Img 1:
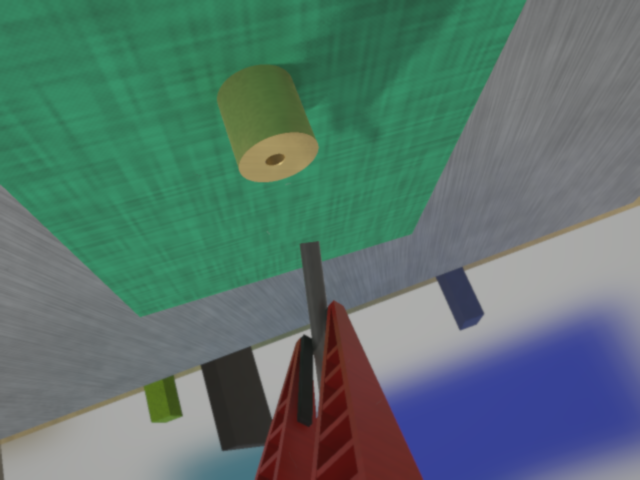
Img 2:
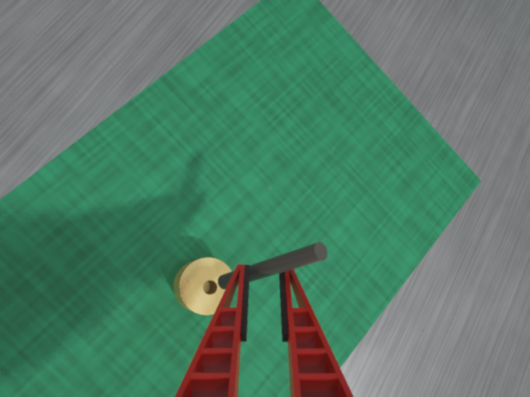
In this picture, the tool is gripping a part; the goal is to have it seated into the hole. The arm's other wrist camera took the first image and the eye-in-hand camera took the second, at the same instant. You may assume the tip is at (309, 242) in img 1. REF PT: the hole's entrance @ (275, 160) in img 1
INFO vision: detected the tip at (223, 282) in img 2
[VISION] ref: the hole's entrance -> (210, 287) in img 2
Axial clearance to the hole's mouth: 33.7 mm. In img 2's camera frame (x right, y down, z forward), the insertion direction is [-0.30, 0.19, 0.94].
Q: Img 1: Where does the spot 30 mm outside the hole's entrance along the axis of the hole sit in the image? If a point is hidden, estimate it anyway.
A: (301, 231)
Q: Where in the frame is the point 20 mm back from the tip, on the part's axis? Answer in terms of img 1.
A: (316, 299)
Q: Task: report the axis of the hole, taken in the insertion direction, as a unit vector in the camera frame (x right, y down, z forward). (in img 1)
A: [-0.32, -0.87, 0.36]
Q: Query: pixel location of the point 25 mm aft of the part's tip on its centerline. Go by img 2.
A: (257, 271)
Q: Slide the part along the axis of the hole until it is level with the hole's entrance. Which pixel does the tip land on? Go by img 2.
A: (210, 282)
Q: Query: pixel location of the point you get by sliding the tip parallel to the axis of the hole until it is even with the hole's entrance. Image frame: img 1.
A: (280, 161)
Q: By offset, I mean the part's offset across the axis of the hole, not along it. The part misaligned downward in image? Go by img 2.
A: No
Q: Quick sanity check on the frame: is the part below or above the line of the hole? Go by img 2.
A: Above
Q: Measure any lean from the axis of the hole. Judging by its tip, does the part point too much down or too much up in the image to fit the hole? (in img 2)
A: down
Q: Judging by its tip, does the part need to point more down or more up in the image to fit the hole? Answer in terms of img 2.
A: up
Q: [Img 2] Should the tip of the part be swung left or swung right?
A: It should be swung right.
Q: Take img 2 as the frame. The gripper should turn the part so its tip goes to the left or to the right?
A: So the tip goes to the right.
